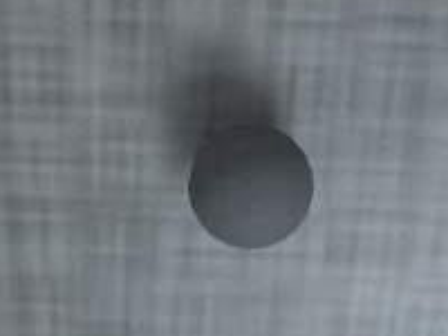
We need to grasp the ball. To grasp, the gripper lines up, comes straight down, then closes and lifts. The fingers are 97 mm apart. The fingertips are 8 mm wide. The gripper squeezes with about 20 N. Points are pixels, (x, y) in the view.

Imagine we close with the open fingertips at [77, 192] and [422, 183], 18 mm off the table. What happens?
It's held firmly, and lifts cleanly.
